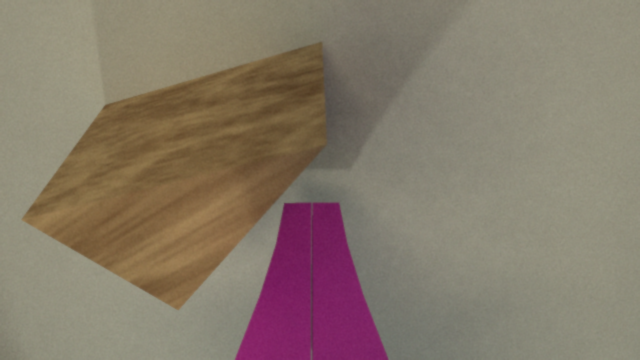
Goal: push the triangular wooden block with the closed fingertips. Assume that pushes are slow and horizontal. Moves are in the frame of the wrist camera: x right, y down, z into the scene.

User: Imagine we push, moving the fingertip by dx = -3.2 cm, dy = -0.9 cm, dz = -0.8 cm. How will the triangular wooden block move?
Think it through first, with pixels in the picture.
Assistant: The push goes from [311, 226] to [161, 188].
In the picture, it goes mostly left.
The center of mass is at [192, 168]. Projected to the push's height, it's at [195, 158].
The push's line passes below the center of mass.
Pushing left, below the center of mass, turns it clockwise.
Answer: It slides, and turns clockwise by about 50° (seen from above).
